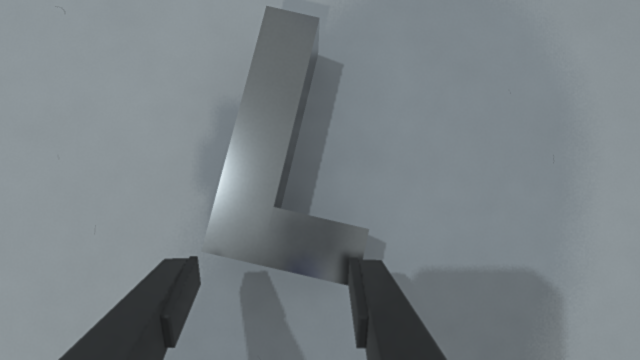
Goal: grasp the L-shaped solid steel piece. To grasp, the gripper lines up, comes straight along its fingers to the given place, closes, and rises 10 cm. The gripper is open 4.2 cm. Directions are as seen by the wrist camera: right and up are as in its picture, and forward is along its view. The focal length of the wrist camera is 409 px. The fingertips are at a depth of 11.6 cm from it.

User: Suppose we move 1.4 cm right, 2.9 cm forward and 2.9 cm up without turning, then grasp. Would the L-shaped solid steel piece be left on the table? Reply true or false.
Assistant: true

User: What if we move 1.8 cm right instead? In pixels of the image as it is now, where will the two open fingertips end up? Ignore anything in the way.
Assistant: [264, 269] and [413, 270]

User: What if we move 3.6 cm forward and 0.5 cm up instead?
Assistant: [228, 234] and [341, 235]

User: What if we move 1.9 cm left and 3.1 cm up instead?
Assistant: [131, 160] and [281, 162]
